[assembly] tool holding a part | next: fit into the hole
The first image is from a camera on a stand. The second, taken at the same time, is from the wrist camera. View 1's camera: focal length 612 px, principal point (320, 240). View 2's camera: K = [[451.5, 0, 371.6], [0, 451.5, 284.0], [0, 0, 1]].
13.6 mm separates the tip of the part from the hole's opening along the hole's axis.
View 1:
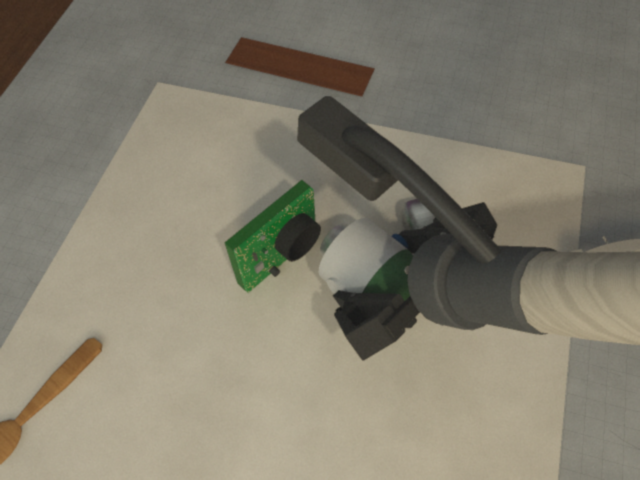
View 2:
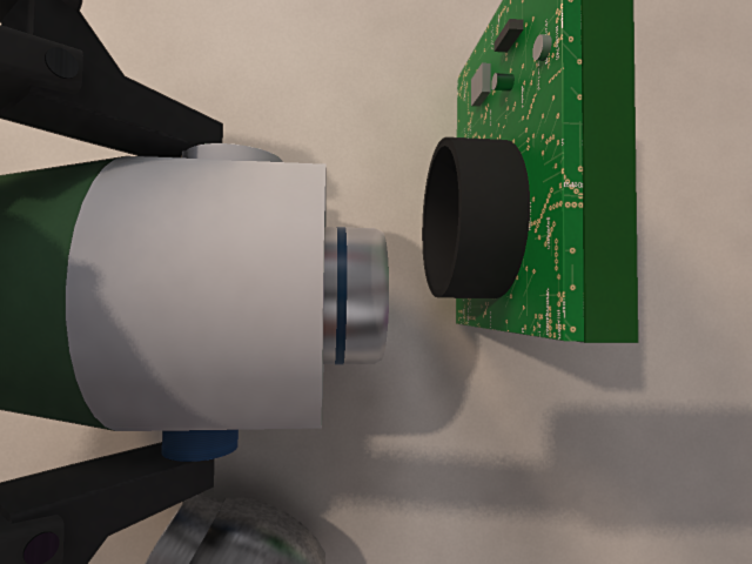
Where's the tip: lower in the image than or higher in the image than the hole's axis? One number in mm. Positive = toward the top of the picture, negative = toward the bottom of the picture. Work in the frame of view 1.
17.0

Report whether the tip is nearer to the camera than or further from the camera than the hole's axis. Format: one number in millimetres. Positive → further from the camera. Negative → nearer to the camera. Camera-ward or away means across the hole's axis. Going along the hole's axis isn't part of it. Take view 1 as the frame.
6.7
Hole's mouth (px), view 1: (304, 242)
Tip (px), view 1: (333, 238)
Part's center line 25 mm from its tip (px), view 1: (356, 257)
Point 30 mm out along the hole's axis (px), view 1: (331, 266)
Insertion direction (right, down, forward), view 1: [-0.71, -0.59, 0.39]
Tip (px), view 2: (380, 296)
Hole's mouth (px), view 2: (438, 219)
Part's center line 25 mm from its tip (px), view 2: (270, 294)
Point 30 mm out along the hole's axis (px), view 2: (310, 215)
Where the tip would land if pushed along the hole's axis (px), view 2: (438, 296)
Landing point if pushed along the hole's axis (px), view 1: (320, 228)
